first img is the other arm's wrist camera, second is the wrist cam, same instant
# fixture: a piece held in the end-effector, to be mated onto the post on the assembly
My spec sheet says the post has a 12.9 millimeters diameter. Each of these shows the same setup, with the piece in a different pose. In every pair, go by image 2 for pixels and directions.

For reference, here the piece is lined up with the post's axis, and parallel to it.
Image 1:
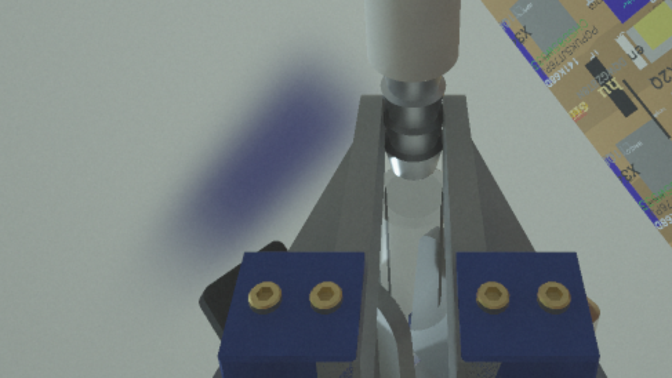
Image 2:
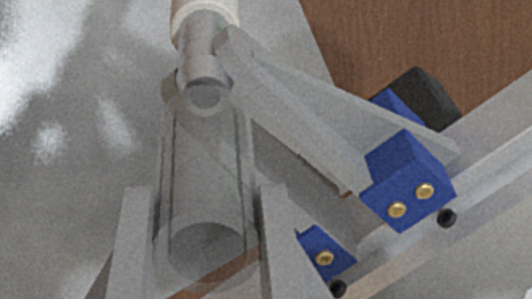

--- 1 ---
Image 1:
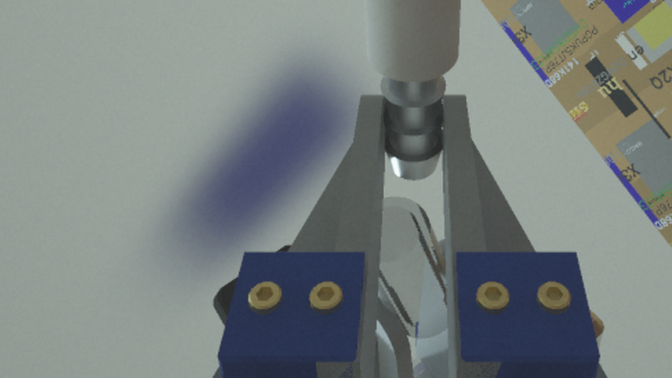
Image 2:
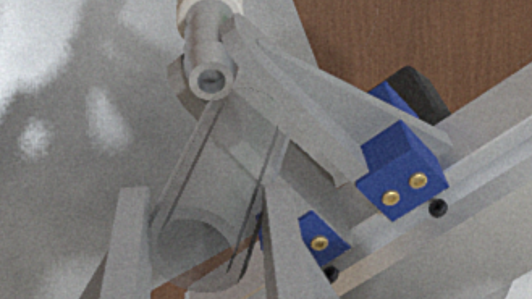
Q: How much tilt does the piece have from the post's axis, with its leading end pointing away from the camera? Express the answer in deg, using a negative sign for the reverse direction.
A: 1
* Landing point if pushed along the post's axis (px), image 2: (242, 80)

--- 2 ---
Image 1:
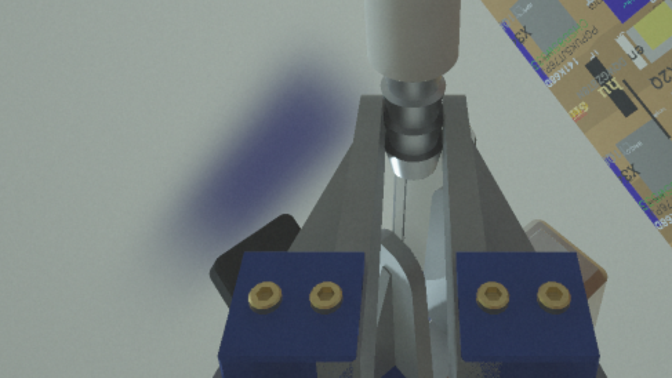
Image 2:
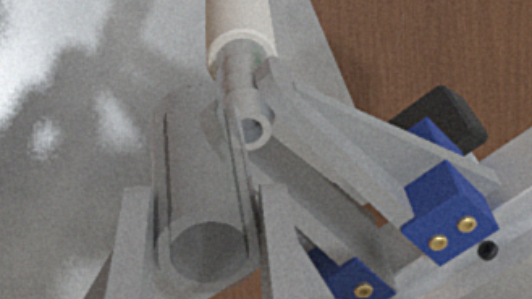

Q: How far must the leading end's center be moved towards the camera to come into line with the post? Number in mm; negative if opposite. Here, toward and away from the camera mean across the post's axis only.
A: -5
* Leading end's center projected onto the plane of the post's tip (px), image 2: (195, 113)

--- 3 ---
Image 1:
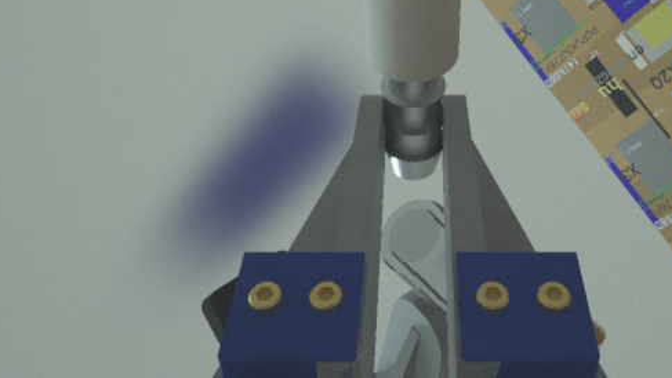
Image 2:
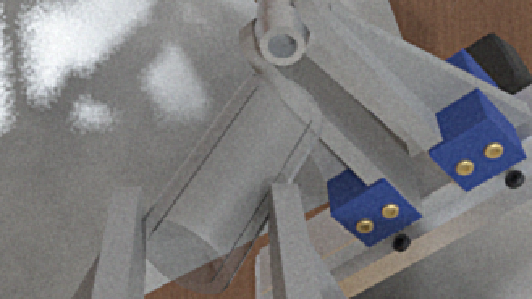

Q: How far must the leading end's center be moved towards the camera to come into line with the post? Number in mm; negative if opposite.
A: 0

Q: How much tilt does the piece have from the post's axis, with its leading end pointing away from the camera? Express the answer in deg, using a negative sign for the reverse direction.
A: -11
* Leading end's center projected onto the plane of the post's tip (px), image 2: (282, 45)

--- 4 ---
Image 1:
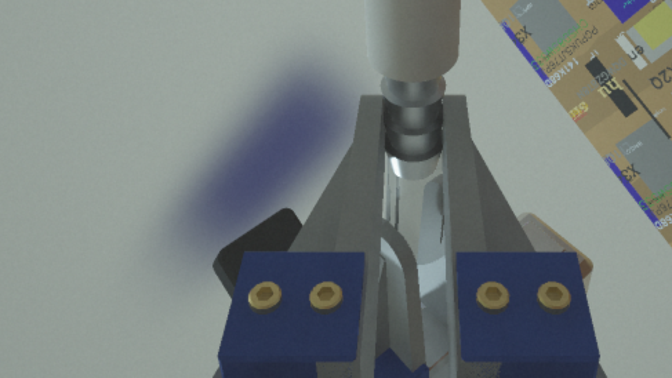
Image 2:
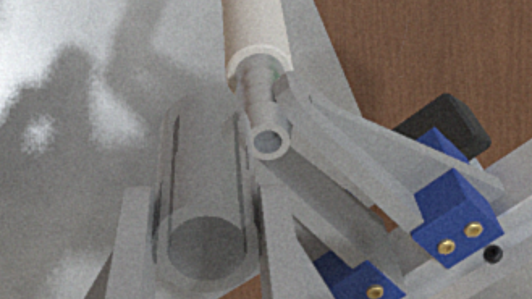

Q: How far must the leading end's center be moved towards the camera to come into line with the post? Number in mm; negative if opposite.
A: -12

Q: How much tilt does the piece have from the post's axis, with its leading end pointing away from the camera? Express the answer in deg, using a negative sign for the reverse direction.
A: 4
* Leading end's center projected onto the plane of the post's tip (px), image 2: (205, 100)

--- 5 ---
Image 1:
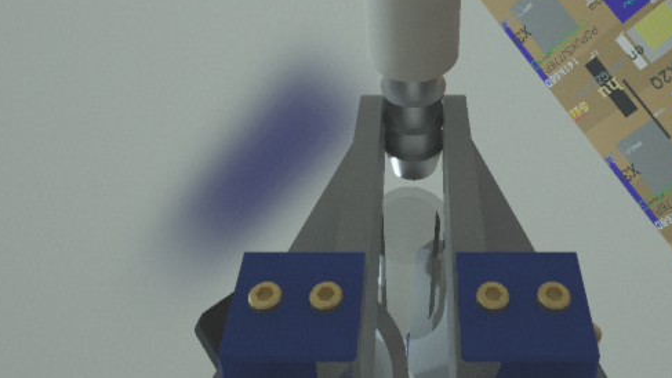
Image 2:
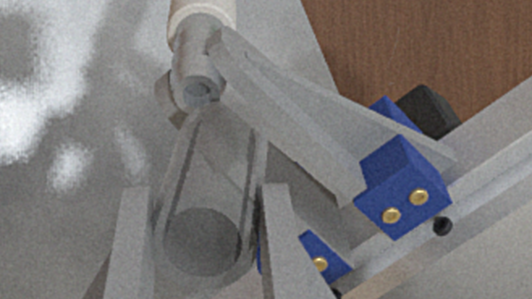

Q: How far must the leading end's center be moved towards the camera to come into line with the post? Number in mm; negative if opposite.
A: 5

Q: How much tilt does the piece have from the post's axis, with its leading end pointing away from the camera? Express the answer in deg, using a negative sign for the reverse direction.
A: 7
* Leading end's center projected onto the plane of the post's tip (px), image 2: (223, 114)
